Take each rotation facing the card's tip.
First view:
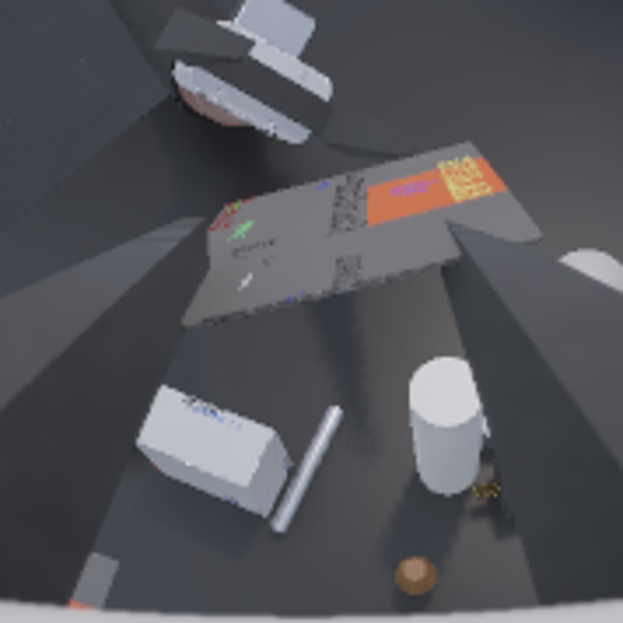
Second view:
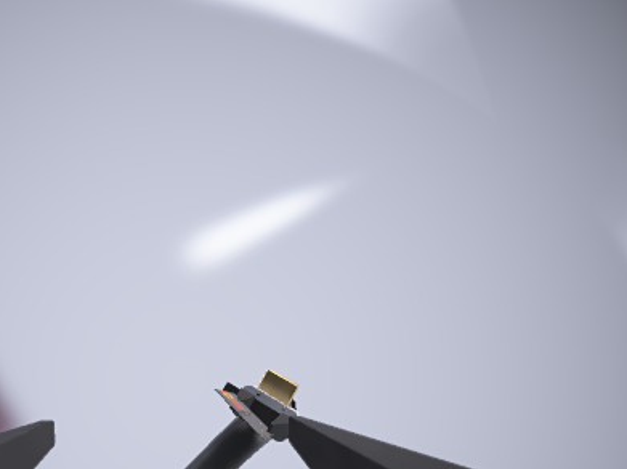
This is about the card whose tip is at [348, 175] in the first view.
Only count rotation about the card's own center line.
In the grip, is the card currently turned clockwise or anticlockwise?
Clockwise
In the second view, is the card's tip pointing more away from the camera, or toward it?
Toward
